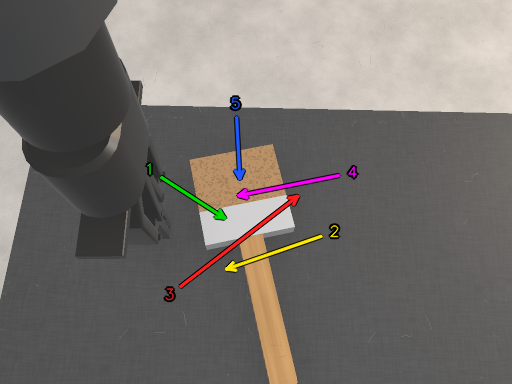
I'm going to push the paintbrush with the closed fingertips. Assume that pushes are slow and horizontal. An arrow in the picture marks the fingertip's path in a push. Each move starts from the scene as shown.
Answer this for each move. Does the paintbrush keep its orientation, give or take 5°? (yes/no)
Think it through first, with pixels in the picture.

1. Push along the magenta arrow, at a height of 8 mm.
Center of mass: (248, 231)
Path: (338, 175) to (238, 195)
Looking along the push, its line passes 29 mm right of the center of mass.
Pushing on the right turns it counterclockwise.
Answer: no

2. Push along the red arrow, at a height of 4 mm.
Center of mass: (248, 231)
Path: (180, 286) to (297, 196)
Looking along the push, its line passes 1 mm right of the center of mass.
The fingertip meets that side 64° from head-on, so it slides along it, and the force ends up right of the center of mass.
That turns it counterclockwise.
Answer: no
